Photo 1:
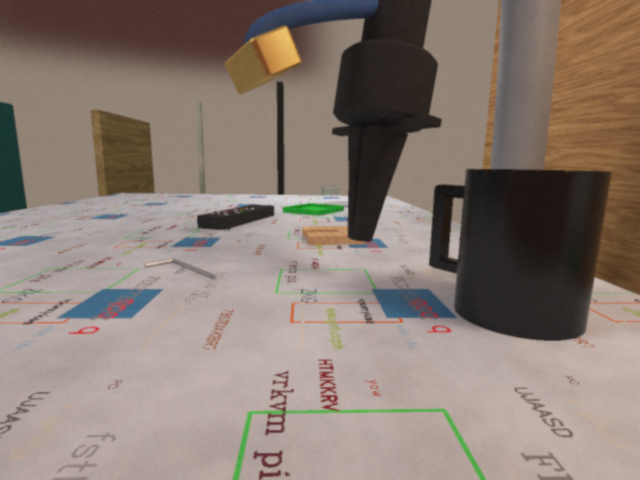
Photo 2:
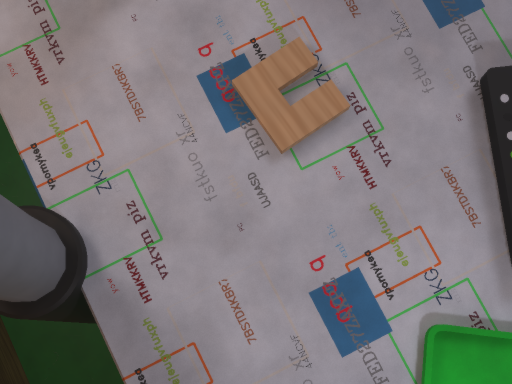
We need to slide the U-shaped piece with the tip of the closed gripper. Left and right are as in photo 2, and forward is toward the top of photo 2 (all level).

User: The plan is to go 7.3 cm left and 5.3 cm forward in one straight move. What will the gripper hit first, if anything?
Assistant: The mug
